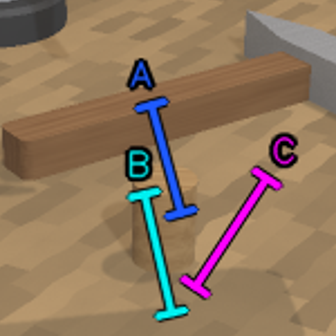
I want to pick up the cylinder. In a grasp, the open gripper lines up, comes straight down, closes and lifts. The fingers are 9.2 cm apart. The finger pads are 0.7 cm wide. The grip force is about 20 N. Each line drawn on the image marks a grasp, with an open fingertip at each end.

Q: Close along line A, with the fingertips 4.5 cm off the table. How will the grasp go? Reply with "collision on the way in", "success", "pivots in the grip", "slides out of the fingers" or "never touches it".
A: never touches it
